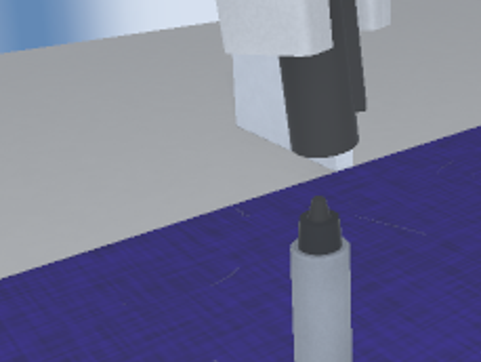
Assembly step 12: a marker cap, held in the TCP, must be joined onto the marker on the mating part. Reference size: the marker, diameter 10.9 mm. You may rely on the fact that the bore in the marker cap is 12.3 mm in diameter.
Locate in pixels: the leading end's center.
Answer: x=325, y=144

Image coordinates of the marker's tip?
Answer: x=318, y=198

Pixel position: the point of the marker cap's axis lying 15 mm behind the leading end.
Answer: x=317, y=77

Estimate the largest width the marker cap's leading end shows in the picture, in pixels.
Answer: 69 px

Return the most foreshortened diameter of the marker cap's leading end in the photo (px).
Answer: 26 px

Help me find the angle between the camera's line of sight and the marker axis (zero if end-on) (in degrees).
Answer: 66 deg

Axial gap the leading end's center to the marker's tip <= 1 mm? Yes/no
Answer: no

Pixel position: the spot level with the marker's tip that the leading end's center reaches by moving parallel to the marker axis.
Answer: x=327, y=231

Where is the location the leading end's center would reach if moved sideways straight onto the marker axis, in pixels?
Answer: x=316, y=118

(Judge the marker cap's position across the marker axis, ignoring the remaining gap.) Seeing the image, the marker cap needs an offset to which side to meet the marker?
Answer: The left

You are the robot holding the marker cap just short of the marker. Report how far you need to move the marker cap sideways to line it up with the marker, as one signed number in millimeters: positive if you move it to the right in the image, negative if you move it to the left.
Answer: -2 mm

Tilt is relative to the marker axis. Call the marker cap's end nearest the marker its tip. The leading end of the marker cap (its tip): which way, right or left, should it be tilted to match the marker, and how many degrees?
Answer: Left, 5°

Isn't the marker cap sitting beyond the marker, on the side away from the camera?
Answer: No

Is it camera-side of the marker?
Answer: Yes.
